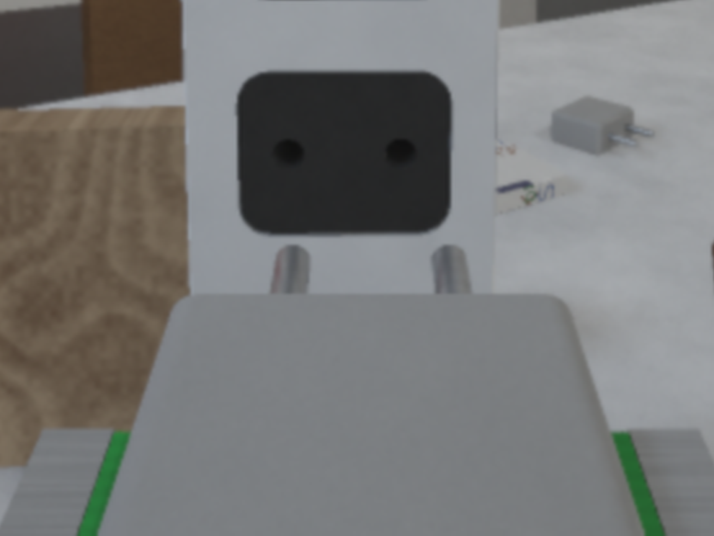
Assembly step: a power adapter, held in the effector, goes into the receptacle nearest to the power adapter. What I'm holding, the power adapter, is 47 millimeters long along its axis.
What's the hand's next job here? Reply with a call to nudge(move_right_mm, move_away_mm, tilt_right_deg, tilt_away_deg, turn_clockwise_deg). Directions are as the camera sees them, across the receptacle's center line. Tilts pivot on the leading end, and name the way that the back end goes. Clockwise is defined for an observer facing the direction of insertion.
nudge(-4.0, 2.7, 1, -8, 0)
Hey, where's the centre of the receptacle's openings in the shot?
x=344, y=154
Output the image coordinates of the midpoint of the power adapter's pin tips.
x=371, y=257
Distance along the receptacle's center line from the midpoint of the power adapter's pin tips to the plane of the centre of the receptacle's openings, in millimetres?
37.7 mm
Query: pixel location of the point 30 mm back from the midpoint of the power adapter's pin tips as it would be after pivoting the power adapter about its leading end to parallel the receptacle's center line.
x=375, y=442
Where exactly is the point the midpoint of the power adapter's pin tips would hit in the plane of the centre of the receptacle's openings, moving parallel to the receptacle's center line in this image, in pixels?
x=368, y=139
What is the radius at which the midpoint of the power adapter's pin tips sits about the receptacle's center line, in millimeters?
4.8 mm
